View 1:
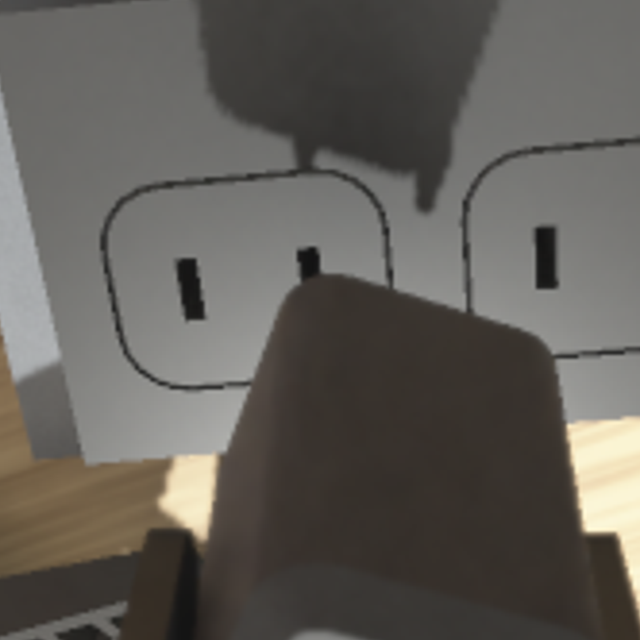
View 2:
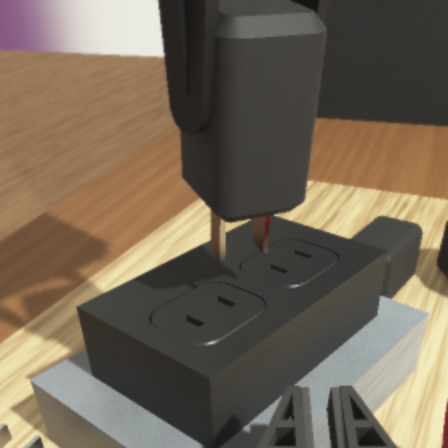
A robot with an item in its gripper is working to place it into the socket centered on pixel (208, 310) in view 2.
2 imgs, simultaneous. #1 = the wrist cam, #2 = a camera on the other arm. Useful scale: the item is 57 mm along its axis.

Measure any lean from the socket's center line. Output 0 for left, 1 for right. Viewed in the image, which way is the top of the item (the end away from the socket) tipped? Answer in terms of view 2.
1
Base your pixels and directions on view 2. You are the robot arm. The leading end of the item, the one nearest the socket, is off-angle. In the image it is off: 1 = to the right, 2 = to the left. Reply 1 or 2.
2
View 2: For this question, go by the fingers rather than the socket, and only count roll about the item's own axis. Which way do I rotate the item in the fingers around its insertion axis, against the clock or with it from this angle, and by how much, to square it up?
Against the clock, 20°
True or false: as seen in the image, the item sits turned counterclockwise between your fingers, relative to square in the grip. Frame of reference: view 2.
False
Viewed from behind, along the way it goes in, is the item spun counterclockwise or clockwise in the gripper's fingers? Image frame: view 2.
clockwise
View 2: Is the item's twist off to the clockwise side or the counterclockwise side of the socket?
clockwise
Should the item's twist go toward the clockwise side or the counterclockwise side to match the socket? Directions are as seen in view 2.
counterclockwise
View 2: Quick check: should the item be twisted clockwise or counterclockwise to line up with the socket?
counterclockwise
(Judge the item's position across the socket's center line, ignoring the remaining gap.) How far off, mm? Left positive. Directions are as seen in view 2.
-9 mm
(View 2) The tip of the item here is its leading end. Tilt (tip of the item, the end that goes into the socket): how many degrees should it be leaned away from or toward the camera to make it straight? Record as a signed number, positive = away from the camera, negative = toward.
-5°
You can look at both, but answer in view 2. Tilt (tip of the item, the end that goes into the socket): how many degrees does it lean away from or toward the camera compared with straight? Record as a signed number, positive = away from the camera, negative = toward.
5°
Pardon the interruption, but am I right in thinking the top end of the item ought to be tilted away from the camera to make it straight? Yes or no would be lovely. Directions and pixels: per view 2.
Yes
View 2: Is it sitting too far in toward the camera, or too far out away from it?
Too far out away from it
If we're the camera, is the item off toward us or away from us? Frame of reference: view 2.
away from us
